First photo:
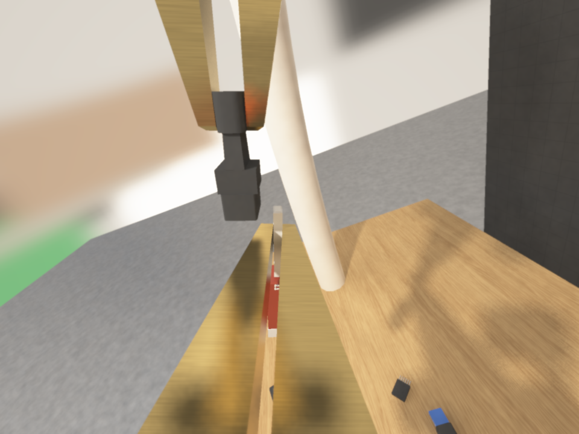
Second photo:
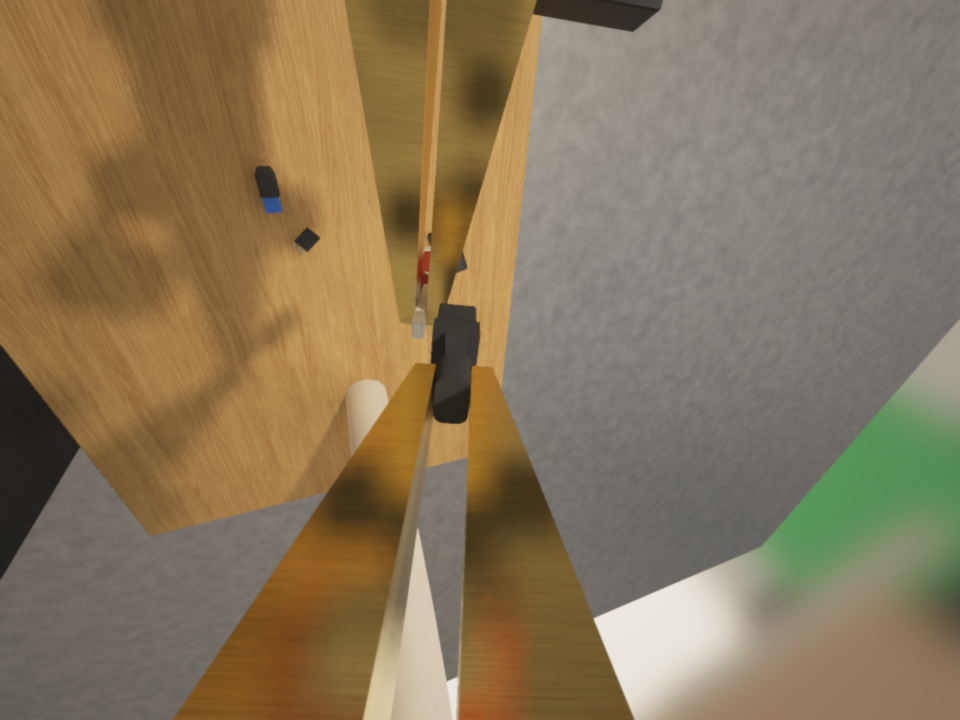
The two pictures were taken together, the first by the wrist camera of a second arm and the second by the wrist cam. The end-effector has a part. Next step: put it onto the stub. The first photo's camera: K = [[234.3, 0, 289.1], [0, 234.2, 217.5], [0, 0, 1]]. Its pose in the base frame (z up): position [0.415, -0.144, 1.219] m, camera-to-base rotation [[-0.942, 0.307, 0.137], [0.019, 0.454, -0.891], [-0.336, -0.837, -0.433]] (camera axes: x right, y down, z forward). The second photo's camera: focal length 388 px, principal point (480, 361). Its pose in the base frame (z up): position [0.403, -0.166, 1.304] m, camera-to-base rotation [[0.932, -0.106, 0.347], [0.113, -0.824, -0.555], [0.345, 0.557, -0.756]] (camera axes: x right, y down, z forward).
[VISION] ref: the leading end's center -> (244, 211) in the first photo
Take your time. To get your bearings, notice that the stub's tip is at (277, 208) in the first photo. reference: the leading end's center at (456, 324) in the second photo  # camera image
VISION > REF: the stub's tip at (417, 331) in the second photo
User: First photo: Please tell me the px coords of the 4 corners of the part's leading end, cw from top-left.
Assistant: (232, 204), (261, 203), (257, 220), (224, 221)
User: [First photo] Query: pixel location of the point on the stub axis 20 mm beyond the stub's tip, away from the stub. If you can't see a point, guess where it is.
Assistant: (277, 164)
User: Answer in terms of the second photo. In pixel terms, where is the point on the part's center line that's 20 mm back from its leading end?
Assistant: (454, 352)
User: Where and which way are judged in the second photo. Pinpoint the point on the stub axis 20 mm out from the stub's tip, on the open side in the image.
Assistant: (408, 361)
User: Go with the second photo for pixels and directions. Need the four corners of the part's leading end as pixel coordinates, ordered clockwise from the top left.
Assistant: (439, 302), (476, 306), (471, 345), (436, 342)
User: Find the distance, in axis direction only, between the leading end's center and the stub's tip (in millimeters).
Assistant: 0.5 mm
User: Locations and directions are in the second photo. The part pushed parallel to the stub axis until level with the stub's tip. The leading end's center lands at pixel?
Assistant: (456, 324)
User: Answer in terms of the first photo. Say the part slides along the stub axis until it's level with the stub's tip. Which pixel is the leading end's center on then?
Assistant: (244, 212)
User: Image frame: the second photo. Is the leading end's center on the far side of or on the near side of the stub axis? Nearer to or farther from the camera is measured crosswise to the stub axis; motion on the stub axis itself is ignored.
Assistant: Near side
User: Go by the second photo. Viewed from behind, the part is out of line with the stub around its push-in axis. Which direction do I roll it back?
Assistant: Counterclockwise
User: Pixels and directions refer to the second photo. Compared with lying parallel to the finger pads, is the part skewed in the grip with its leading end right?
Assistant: No
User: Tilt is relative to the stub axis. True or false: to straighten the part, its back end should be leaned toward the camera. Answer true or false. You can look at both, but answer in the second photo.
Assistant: false
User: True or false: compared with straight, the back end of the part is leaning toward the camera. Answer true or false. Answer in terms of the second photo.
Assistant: true
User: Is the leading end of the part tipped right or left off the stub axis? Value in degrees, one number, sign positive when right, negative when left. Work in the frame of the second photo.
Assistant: -1
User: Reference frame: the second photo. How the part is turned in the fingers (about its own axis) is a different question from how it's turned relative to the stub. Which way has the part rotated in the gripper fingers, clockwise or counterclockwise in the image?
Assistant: Clockwise
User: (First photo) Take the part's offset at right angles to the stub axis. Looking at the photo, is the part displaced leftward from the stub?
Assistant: Yes
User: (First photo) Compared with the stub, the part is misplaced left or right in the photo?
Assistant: Left
